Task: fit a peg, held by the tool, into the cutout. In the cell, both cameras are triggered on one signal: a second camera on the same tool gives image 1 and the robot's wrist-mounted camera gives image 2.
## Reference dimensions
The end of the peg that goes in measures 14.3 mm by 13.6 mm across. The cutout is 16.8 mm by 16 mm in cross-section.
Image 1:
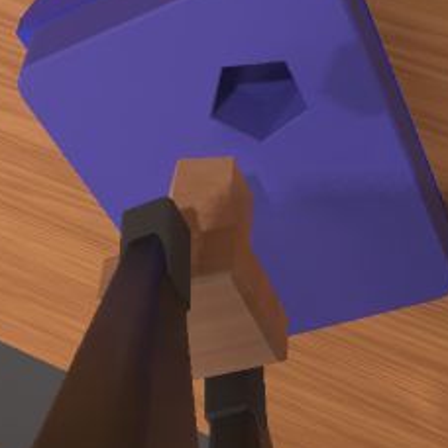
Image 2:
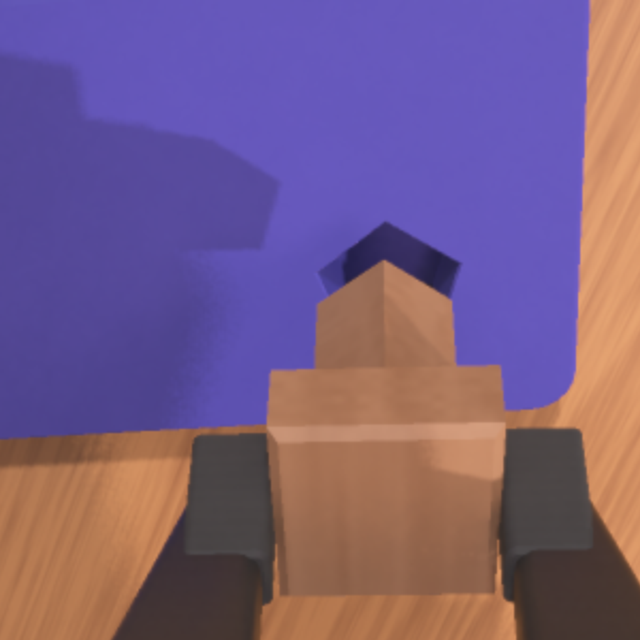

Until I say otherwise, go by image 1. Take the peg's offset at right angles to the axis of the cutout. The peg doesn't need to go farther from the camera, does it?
No, it doesn't.
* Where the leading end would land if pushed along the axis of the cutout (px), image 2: (384, 231)
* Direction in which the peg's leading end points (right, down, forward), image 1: [0.12, -0.80, 0.59]
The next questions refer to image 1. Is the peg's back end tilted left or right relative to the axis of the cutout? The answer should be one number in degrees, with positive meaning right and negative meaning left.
0
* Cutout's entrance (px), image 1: (257, 101)
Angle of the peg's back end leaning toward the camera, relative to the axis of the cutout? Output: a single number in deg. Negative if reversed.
0
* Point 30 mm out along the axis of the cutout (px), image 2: (390, 445)
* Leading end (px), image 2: (384, 320)
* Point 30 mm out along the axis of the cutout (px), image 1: (248, 222)
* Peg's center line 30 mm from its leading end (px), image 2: (386, 504)
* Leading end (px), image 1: (208, 187)
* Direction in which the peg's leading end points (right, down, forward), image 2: [0.04, -0.72, 0.69]
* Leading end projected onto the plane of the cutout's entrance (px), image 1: (216, 117)
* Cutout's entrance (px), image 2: (389, 289)
